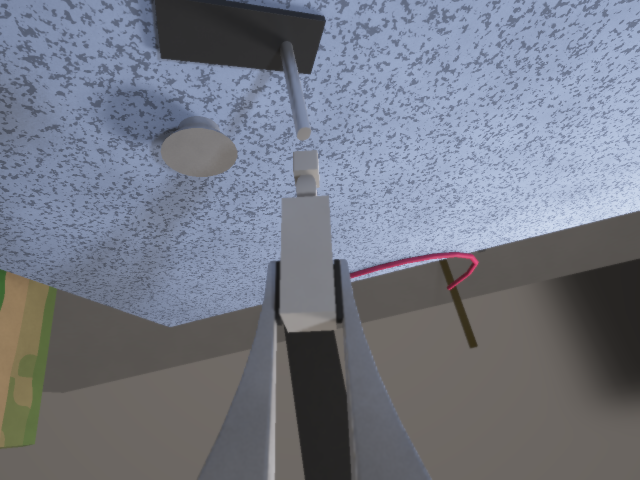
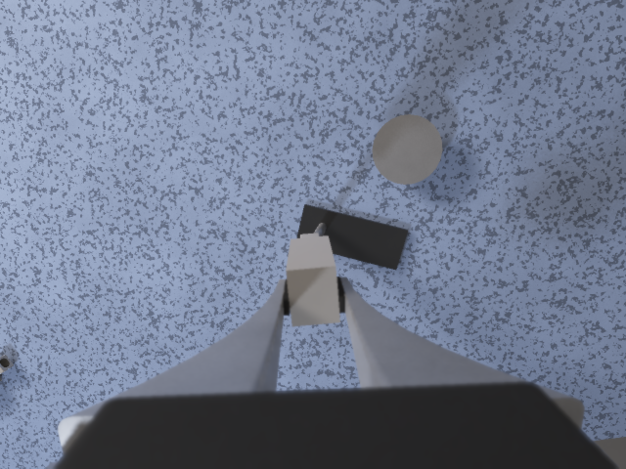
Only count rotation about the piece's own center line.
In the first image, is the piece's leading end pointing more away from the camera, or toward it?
Away

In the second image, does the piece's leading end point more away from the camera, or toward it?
Away
